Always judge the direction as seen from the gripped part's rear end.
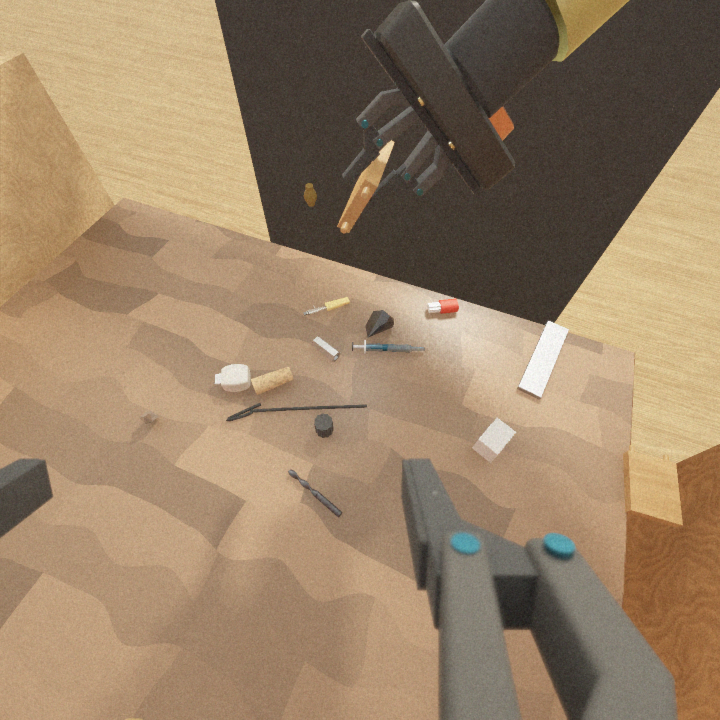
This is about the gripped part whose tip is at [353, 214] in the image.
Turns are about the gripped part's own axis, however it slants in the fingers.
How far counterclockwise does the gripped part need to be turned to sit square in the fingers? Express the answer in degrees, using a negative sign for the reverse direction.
19
